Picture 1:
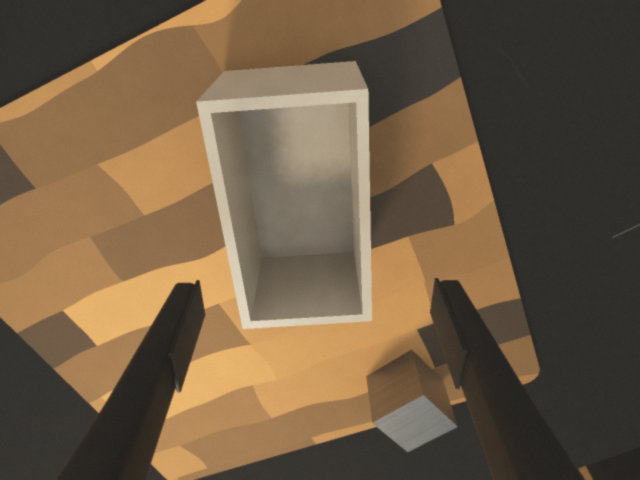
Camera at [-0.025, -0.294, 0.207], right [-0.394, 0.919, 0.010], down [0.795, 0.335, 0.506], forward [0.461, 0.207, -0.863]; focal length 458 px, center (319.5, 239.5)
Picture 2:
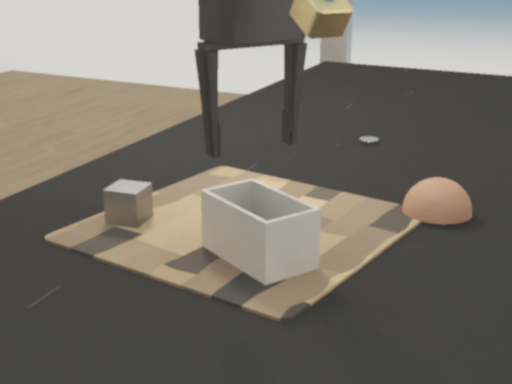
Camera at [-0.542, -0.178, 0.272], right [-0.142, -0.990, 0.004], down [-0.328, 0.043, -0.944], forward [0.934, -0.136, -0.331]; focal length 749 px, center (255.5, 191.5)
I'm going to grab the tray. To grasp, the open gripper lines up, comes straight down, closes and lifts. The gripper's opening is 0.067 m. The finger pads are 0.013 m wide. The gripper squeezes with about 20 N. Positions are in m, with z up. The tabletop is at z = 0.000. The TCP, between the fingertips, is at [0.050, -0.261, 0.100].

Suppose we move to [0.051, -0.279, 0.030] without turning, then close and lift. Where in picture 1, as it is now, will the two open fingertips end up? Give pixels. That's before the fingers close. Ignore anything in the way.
[194, 183] and [355, 181]

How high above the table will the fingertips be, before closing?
0.030 m

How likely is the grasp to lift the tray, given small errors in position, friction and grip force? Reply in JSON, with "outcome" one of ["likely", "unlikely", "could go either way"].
{"outcome": "unlikely"}
